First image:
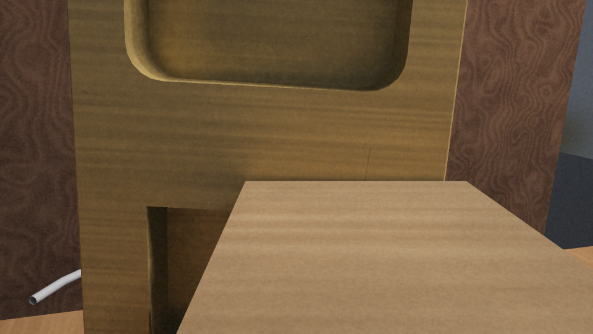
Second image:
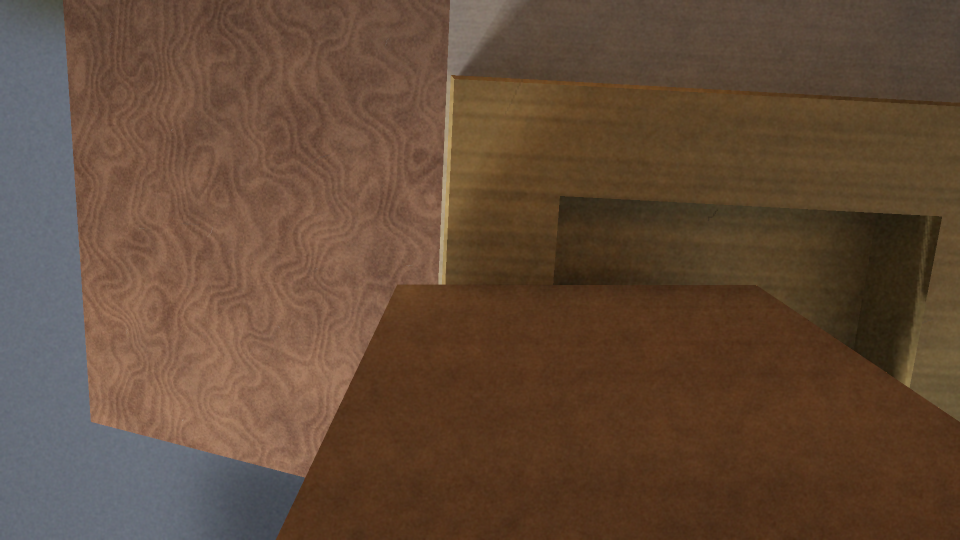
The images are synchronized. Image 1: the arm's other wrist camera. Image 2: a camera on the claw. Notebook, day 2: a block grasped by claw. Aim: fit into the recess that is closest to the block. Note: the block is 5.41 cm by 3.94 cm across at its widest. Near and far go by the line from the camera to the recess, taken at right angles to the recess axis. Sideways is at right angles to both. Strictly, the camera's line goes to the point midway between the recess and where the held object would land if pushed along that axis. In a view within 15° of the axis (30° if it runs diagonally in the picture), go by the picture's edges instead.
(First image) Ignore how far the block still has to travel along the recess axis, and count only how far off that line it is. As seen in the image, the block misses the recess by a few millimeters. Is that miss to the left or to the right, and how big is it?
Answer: To the right, 25.1 mm
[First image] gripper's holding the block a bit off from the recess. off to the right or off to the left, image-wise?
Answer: to the right
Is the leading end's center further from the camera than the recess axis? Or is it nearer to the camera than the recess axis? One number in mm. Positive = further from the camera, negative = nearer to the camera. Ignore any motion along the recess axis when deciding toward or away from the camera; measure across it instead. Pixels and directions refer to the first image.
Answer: -9.4
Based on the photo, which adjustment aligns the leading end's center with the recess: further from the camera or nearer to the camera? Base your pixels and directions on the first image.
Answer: further
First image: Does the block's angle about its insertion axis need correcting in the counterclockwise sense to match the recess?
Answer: No.
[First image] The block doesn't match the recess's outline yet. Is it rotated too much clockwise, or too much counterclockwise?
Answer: It's rotated too much counterclockwise.
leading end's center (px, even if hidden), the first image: [353, 255]
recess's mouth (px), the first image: [257, 289]
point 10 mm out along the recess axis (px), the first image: [253, 309]
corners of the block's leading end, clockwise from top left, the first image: [247, 182], [464, 182], [452, 324], [251, 323]
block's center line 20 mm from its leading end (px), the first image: [364, 294]
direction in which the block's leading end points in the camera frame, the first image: [0.01, -0.22, 0.98]
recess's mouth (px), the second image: [733, 342]
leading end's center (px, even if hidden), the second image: [572, 405]
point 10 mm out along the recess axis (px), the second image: [756, 364]
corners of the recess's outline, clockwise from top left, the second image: [559, 195], [942, 216], [892, 476], [539, 458]
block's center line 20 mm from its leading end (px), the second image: [590, 466]
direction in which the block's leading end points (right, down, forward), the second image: [0.01, -0.22, 0.98]
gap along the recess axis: 1.3 mm
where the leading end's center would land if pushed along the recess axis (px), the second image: [571, 402]
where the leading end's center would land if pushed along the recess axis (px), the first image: [353, 253]
